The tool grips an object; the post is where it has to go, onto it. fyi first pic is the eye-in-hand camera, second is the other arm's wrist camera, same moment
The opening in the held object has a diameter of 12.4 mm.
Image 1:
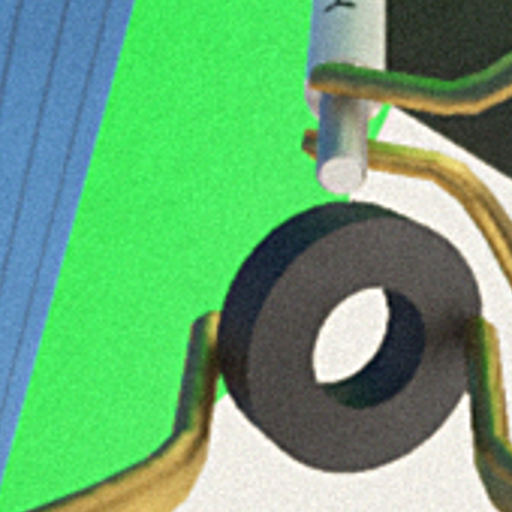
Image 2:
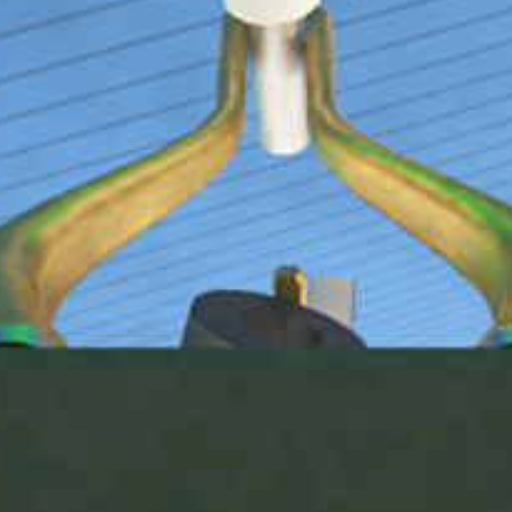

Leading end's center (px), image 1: (334, 324)
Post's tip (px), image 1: (341, 175)
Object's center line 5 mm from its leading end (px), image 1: (357, 340)
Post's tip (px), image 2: (285, 142)
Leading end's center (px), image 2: (282, 327)
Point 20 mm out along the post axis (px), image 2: (295, 260)
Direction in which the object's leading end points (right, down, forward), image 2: [0.28, -0.96, -0.03]
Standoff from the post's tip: 3.29 cm
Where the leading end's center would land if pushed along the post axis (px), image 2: (263, 141)
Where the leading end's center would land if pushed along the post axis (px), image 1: (340, 155)

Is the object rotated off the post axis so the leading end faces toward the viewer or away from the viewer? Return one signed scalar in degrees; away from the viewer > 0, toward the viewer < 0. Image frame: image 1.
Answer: 20

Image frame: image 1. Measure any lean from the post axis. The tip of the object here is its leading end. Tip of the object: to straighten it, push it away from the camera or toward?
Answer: Toward

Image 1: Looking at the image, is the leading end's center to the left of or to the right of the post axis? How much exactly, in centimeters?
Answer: 0.01 cm left

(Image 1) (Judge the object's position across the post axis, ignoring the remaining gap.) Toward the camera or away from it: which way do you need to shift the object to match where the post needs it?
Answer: Away

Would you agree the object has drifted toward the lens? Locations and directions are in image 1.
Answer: Yes
